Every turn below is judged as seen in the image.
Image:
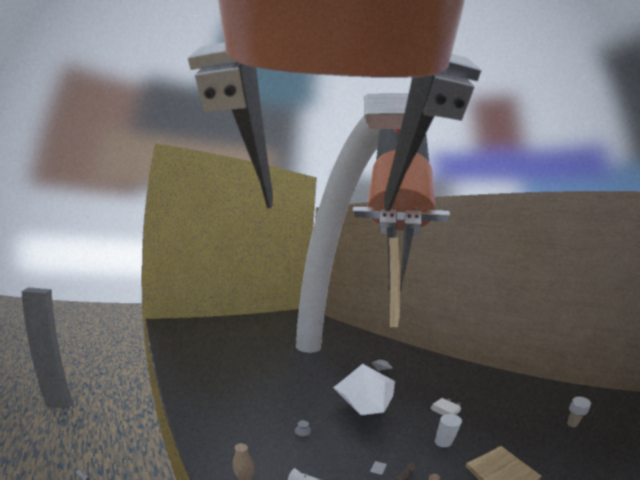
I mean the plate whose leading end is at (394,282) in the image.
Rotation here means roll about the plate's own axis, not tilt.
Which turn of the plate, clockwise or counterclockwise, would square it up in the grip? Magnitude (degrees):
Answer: clockwise, 6°

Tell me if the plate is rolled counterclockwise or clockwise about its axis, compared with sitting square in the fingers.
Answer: counterclockwise
